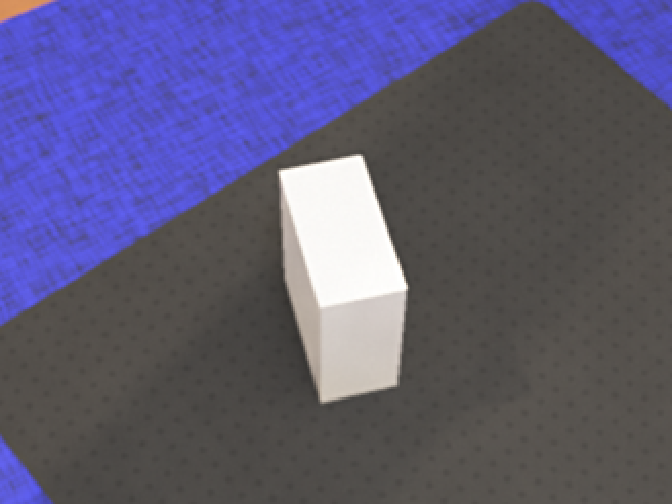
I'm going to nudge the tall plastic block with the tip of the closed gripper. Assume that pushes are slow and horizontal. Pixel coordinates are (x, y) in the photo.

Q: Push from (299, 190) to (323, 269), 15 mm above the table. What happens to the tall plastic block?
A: It slides along with almost no turn.
